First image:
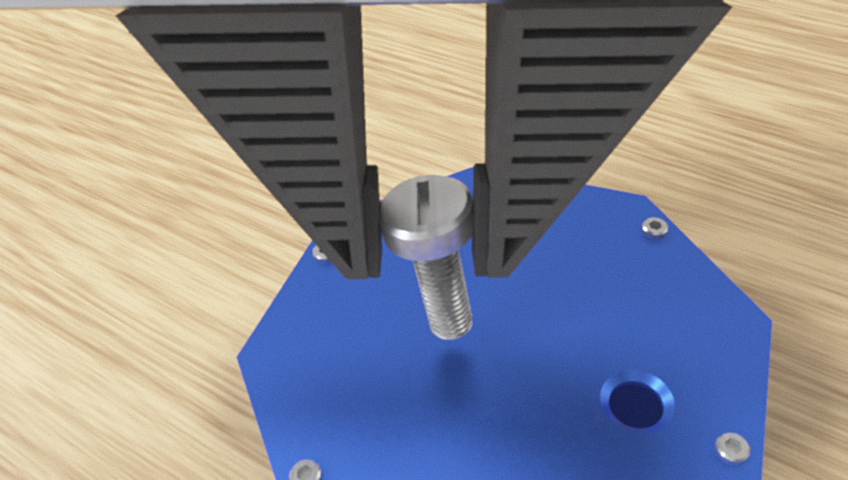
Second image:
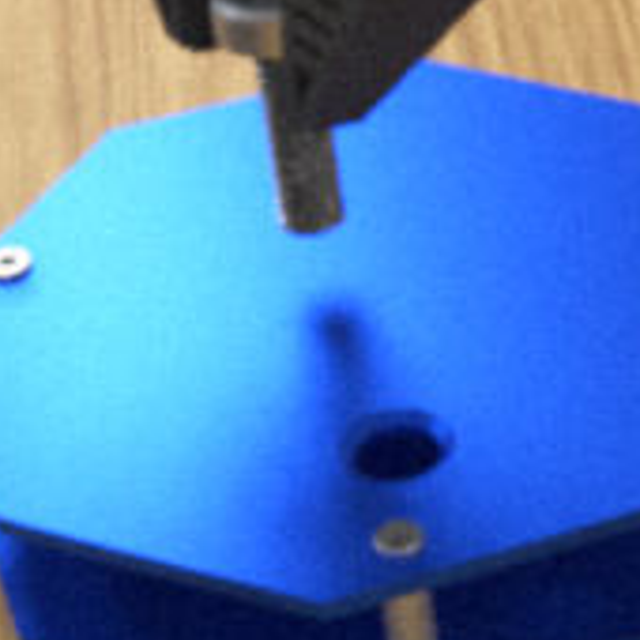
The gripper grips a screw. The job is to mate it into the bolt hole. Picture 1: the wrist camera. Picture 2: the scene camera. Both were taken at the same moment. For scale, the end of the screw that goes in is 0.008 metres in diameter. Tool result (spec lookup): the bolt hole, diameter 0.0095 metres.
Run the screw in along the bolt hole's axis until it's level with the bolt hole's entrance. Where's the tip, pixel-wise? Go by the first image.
(453, 344)
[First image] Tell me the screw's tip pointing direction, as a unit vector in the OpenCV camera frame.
[0.17, 0.71, 0.68]
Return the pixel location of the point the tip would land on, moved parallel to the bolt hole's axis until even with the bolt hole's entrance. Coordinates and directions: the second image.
(319, 268)
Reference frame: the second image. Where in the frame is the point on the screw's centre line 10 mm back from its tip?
(301, 144)
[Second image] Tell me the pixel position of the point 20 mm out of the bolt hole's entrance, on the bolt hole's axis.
(377, 295)
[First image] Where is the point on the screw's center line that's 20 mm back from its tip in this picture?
(433, 247)
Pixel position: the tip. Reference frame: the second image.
(313, 221)
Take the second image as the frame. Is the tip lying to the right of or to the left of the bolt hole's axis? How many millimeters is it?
5.9 mm left
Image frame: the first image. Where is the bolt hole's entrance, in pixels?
(637, 400)
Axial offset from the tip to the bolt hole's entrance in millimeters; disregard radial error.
6.7 mm
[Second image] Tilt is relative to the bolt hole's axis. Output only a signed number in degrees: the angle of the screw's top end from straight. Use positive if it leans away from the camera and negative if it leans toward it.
6.4
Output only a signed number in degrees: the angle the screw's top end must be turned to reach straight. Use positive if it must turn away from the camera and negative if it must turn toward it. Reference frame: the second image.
-6.4
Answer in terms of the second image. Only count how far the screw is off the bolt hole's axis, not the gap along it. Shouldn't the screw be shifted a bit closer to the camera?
Yes
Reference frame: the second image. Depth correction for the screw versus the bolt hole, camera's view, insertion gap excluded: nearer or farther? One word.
nearer
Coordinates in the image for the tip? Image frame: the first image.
(451, 323)
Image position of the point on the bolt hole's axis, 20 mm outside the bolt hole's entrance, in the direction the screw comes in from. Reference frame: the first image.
(655, 333)
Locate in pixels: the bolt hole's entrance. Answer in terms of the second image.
(396, 444)
